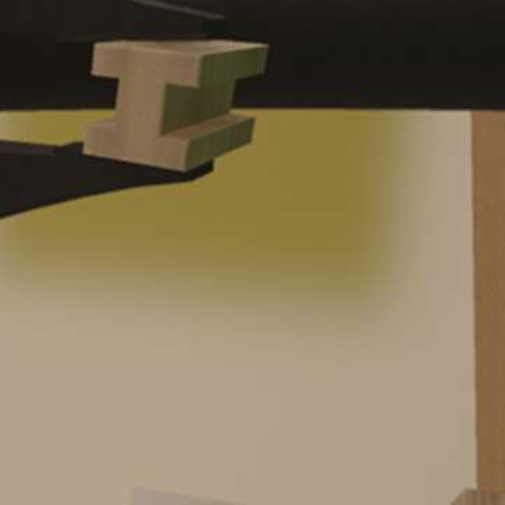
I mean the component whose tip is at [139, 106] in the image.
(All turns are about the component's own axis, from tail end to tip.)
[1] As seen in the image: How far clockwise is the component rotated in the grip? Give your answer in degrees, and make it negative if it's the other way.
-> +5
